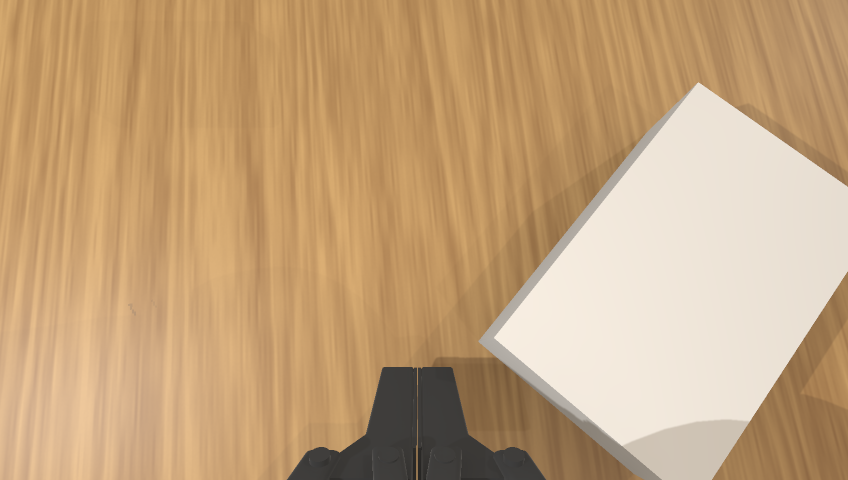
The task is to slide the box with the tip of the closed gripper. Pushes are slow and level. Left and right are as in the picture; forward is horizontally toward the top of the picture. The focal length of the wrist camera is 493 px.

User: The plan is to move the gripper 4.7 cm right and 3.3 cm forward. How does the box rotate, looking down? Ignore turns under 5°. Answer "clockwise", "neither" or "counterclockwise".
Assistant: clockwise

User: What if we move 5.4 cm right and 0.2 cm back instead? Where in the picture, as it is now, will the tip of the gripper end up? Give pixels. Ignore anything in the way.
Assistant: (595, 401)
